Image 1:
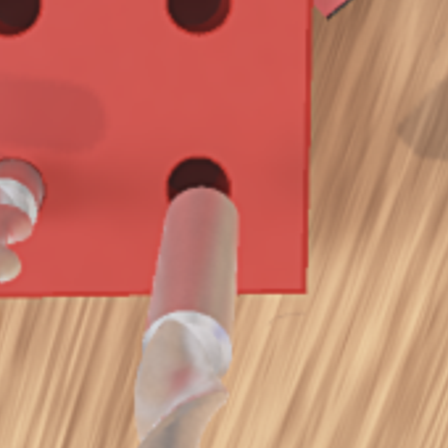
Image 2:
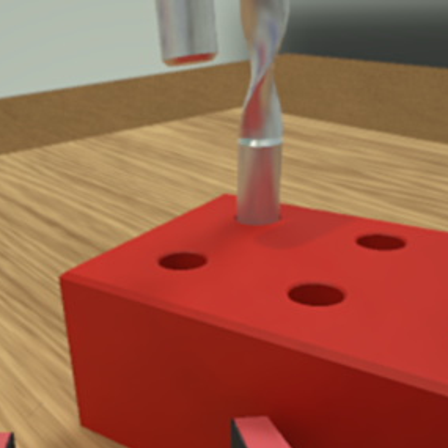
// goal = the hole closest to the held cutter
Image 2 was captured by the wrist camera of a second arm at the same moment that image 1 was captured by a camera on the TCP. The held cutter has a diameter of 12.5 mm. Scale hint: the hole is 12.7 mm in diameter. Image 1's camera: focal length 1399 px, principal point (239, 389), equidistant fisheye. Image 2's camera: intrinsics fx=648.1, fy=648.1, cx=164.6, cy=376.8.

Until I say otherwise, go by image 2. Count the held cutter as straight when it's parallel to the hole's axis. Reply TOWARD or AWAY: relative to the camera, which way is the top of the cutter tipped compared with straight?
AWAY
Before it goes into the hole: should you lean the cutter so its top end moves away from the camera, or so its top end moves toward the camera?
toward
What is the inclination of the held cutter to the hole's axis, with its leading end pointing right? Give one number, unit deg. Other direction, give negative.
5
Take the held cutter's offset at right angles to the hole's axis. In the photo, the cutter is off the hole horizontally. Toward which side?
The right side
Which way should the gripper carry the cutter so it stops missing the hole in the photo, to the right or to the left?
It should carry it to the left.
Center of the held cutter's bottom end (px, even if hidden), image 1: (202, 219)
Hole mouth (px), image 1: (198, 188)
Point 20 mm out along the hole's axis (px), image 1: (203, 206)
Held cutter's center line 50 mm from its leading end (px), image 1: (186, 351)
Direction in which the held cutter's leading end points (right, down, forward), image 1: [0.02, -0.47, 0.88]
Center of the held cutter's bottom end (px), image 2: (190, 63)
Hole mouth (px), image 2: (182, 259)
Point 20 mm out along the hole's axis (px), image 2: (179, 182)
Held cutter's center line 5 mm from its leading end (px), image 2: (187, 38)
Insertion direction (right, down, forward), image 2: [0.05, 0.84, 0.54]
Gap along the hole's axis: 46 mm
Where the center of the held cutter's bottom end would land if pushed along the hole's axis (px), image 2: (195, 259)
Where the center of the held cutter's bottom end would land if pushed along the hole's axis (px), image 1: (189, 175)
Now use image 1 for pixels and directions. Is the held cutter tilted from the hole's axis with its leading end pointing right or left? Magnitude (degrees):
Right, 6°
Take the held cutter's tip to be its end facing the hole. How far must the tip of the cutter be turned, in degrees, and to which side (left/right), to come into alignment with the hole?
6 degrees, left
